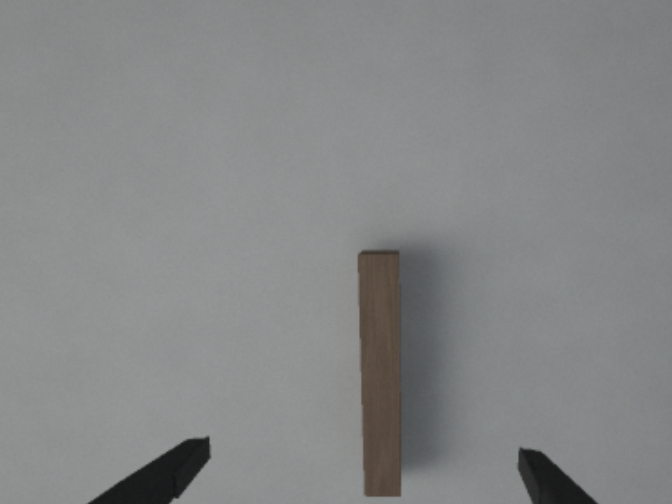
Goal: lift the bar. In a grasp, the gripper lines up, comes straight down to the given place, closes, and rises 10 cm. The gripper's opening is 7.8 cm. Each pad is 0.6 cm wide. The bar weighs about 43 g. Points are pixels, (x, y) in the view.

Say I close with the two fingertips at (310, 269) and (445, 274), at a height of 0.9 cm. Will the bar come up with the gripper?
Yes
